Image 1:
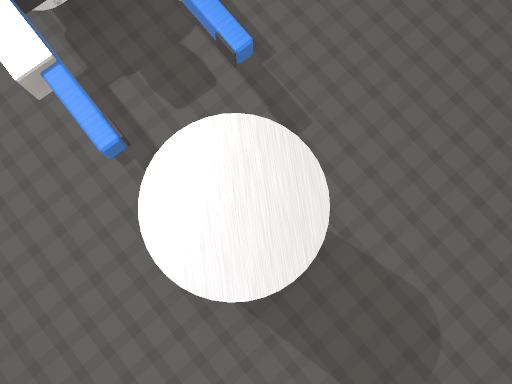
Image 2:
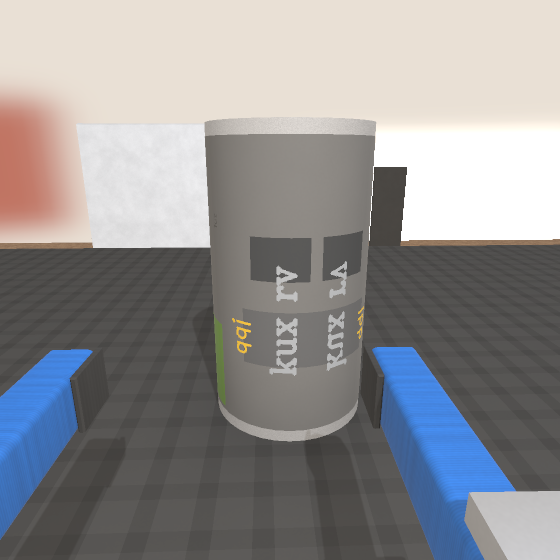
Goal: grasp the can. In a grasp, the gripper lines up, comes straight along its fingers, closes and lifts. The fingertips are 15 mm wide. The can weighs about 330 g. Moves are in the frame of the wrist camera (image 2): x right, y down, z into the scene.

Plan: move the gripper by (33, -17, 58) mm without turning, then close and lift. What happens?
A finger hits the can on the way in.
